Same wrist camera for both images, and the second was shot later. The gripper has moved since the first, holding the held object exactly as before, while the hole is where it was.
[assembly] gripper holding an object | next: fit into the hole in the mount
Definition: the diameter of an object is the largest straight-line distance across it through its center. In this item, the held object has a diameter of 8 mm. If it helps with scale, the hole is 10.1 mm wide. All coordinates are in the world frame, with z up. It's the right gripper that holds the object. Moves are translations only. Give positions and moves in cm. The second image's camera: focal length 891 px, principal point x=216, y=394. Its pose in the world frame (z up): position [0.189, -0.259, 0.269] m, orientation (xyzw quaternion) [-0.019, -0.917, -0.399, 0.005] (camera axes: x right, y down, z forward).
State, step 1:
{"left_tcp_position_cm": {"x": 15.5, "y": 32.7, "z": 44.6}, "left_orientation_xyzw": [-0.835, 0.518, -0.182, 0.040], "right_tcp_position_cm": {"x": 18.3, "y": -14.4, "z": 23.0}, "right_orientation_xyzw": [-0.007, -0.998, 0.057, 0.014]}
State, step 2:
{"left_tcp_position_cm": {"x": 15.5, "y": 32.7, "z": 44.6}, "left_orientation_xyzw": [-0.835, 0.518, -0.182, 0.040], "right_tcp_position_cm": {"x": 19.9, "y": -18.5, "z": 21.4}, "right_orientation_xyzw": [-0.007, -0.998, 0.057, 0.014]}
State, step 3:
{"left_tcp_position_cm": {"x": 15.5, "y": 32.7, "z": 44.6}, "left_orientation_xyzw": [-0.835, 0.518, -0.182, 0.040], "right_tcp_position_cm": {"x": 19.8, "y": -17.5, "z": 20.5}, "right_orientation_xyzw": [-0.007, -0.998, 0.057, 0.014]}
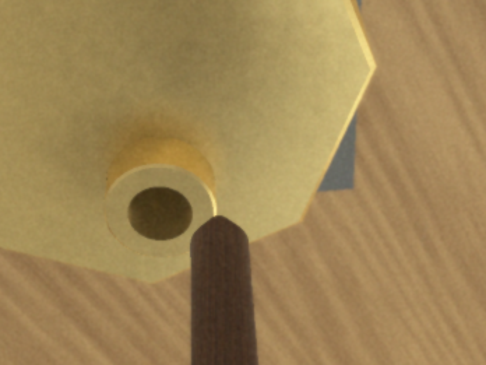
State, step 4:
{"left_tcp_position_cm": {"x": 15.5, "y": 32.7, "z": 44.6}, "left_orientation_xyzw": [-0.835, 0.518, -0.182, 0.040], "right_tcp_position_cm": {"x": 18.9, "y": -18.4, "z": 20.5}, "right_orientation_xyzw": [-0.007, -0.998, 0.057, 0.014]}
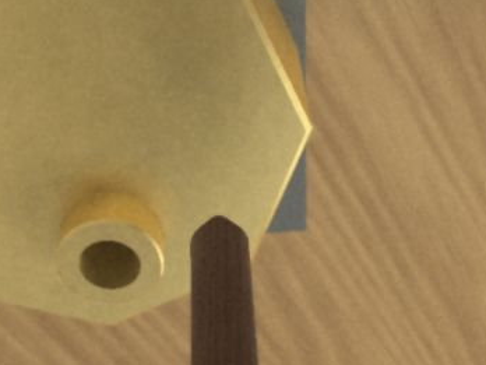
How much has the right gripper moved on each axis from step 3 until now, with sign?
{"x": -0.9, "y": -0.9, "z": 0.0}

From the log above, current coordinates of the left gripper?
{"x": 15.5, "y": 32.7, "z": 44.6}
